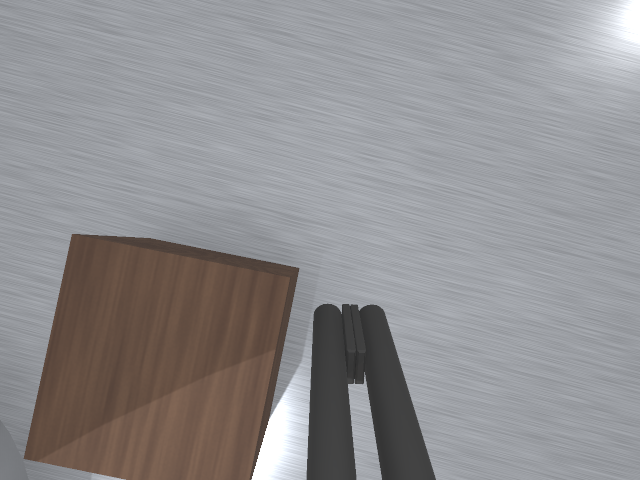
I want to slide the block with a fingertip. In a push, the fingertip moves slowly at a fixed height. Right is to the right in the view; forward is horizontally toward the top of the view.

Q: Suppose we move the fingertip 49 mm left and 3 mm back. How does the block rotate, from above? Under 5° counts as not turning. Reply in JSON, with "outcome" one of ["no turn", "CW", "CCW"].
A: {"outcome": "CCW"}

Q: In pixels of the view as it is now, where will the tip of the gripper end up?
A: [200, 328]

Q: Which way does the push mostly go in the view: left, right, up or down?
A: left
